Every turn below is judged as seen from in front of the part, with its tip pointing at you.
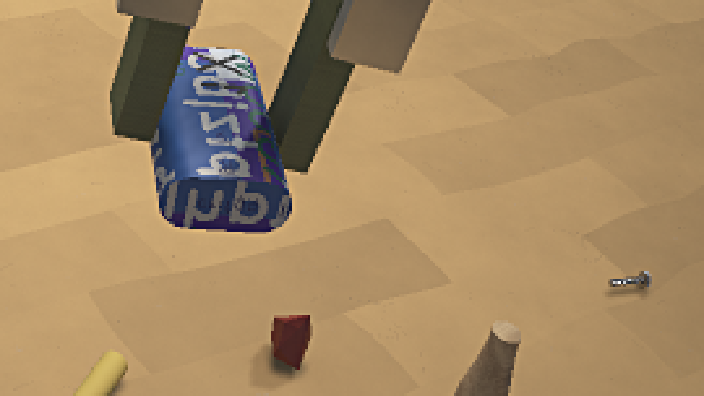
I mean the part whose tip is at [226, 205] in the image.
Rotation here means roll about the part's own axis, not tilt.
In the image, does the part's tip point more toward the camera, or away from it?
Toward
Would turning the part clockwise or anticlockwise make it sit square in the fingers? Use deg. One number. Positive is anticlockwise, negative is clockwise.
-9
